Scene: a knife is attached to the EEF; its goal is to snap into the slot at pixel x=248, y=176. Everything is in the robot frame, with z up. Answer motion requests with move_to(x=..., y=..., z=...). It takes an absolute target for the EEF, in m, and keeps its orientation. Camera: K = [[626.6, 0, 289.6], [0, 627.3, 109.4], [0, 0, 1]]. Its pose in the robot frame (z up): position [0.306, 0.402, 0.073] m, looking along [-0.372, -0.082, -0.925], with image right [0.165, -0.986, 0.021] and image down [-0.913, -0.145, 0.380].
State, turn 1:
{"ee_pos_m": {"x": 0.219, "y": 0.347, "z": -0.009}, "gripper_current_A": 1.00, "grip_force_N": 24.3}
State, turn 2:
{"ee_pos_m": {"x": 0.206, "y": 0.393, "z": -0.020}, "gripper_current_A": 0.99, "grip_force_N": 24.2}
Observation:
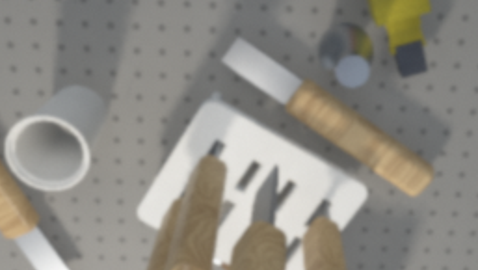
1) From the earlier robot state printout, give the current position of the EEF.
{"x": 0.206, "y": 0.393, "z": -0.020}
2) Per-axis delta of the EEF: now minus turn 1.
{"x": -0.013, "y": 0.046, "z": -0.011}
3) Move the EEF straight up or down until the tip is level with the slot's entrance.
move_to(x=0.206, y=0.393, z=-0.072)
